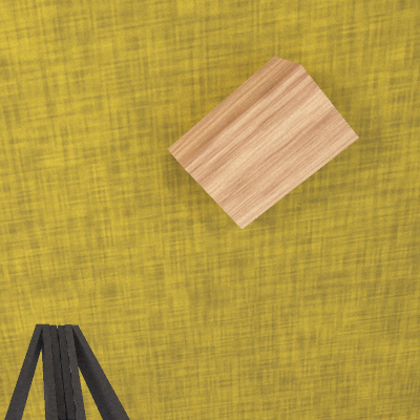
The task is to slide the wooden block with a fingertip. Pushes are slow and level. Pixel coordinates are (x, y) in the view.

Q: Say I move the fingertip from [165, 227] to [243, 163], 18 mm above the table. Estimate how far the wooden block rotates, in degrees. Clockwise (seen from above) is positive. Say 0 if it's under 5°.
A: 0

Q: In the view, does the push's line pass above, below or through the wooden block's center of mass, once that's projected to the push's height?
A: Through it

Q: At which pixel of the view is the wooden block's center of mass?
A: [257, 143]

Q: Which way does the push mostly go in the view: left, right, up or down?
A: right
